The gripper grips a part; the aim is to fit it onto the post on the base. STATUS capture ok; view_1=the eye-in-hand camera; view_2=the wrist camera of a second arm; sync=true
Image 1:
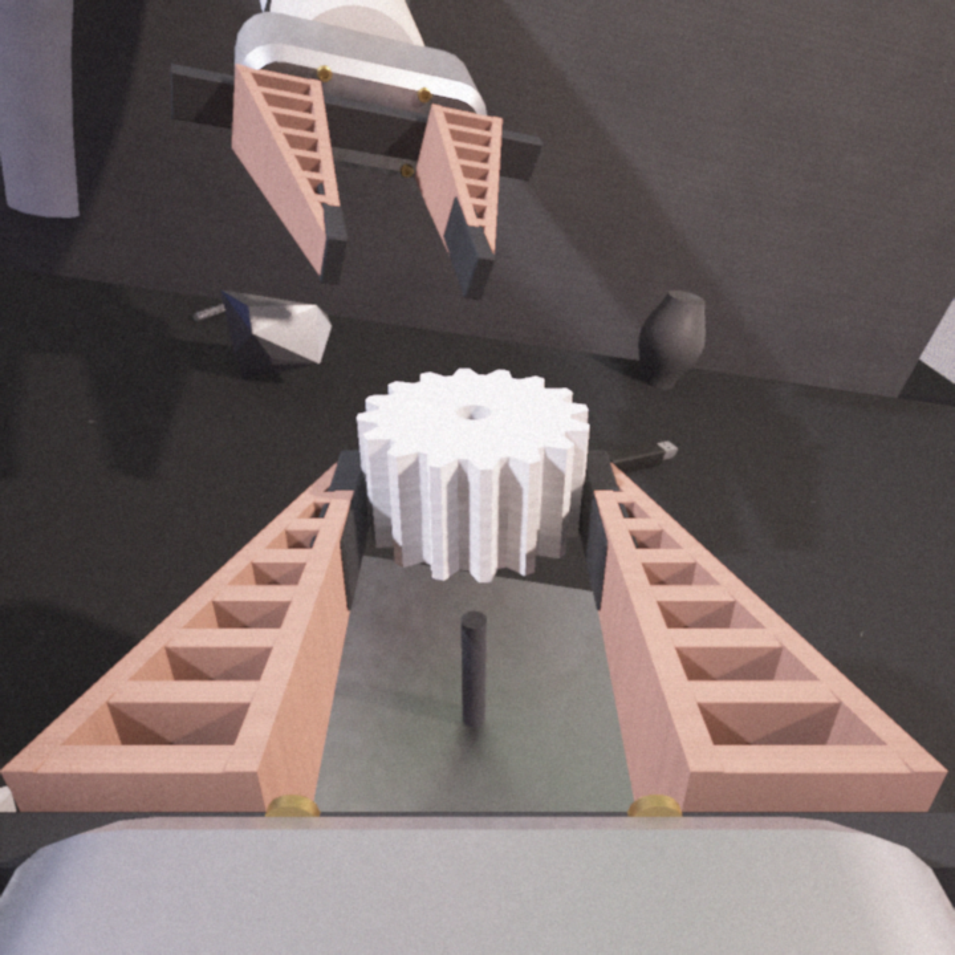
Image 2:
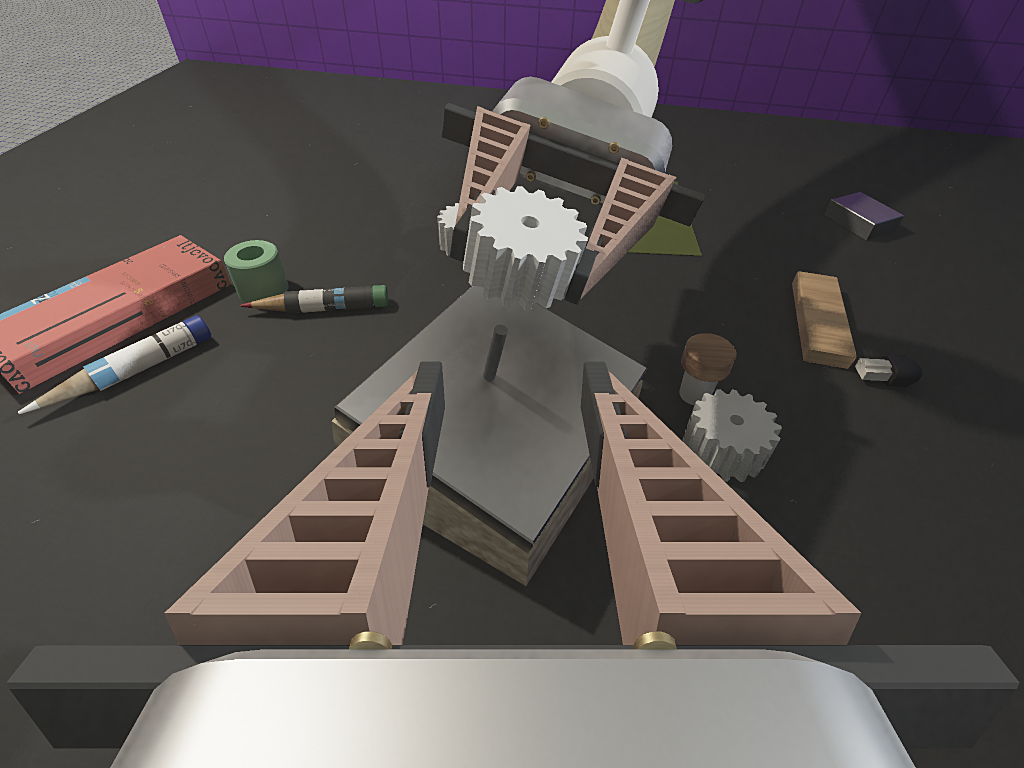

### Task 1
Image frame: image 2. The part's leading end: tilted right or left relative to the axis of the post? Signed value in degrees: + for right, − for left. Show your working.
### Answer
Leading end at (517, 270)
20 mm back along its center line: (528, 229)
If it were straight, that would be at (528, 229)
The difference has a component of 0.0 px right
At about 2.75 px/mm, that's 0.0 / 2.75 = 0.0 mm
Its rear end leans asin(0.0 / 20) = 0° that way
=> 0
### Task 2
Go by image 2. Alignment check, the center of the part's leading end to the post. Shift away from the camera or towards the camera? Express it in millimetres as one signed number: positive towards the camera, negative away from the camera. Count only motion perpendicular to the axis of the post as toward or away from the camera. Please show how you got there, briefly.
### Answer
Image 2: leading end at (517, 270), post at (501, 329)
Image 1: leading end at (473, 515), post at (473, 619)
Let g be the gap along the axis, d the offset away from image 2's camera, and s the offset to the right in image 2
s ≈ 0.5 mm
In image 2 it looks 23.8 mm out along the axis: 0.7 g + 0.72 d = 23.8
In image 1 it looks 20.7 mm out along the axis: 0.75 g - 0.66 d - 0.1 s = 20.7
Solving: g = 30.6 mm, d = 3.3 mm
=> 3.3
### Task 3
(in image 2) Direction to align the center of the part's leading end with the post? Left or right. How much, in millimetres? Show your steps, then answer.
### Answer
Leading end at (517, 270), post at (501, 329)
Gap along the axis ≈ 30.7 mm
Pushed straight on, it lands at (503, 324)
Its miss has a component of 1.2 px right
Scale that way ≈ 2.33 px/mm
Offset = 1.2 / 2.33 = 0.5 mm
=> left, 0.5 mm
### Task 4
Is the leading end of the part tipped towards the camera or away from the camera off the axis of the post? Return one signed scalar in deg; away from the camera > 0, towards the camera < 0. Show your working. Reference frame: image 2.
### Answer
If it were straight, the part would be seen about 50° from end-on
It's seen about 50° from end-on
Its rear end leans 50 - 50 = 0°
=> 0
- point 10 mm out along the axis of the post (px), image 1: (473, 585)
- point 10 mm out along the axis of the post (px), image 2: (505, 313)
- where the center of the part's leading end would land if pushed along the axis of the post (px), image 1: (473, 629)
